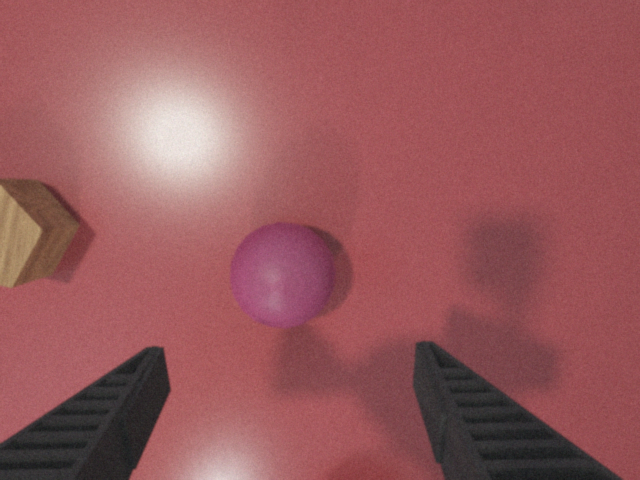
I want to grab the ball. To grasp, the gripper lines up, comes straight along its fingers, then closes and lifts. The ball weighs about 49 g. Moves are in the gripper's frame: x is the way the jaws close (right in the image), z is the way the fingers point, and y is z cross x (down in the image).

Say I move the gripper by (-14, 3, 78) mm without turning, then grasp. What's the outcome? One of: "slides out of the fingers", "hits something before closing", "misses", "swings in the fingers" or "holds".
holds

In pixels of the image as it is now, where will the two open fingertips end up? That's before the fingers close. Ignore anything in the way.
(189, 274) and (352, 270)

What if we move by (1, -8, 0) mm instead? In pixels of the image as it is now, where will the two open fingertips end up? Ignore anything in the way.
(167, 347) and (418, 342)

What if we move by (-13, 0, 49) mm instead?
(173, 297) and (360, 293)

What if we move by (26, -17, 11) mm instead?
(249, 304) and (488, 300)

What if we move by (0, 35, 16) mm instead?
(193, 415) and (399, 411)
